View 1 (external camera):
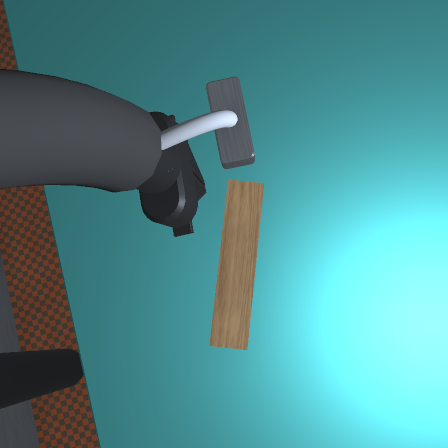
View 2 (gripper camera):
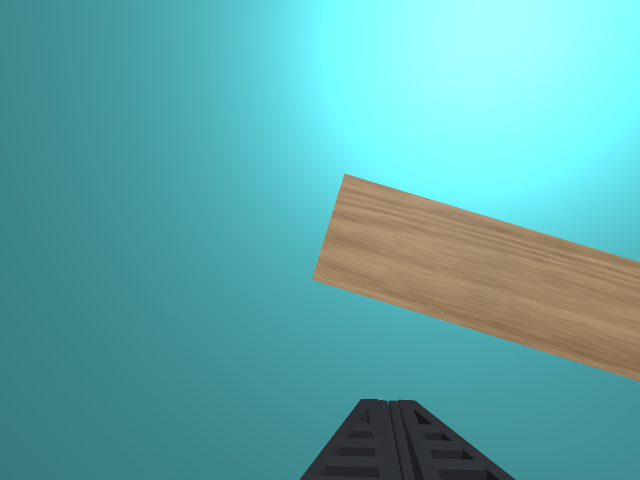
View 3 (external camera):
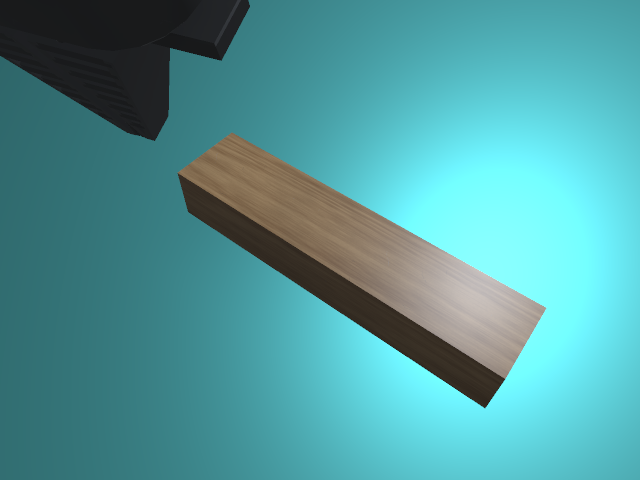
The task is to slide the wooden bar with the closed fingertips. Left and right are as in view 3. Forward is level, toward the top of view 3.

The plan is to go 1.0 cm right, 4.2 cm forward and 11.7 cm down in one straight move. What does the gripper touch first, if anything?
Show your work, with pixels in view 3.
Path of the gripper's tip: (147, 124) to (223, 231)
Height above the table: 9.6 cm to -2.1 cm
After 7.0 cm, a finger hits the wooden bar at (211, 194).
Answer: The wooden bar
